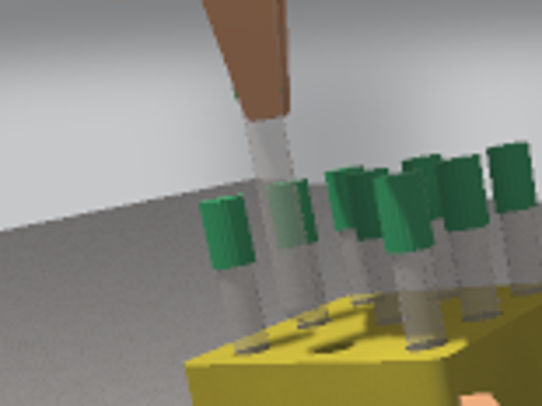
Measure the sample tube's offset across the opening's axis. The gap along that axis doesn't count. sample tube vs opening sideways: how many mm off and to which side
5.5 mm, left

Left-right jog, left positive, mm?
-5.5 mm

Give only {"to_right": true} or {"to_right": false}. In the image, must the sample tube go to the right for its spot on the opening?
{"to_right": true}
